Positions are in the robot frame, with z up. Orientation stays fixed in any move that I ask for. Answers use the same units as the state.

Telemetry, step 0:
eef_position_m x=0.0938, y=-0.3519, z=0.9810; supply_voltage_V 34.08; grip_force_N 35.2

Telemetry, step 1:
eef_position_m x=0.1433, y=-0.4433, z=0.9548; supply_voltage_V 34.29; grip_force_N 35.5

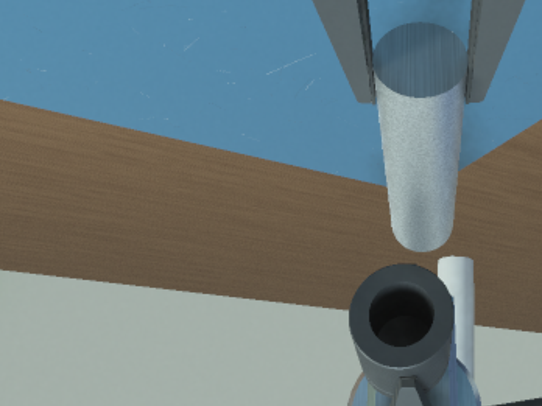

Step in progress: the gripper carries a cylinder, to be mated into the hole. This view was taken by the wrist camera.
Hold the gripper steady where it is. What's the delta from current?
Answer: x=0.0000, y=0.0000, z=0.0000
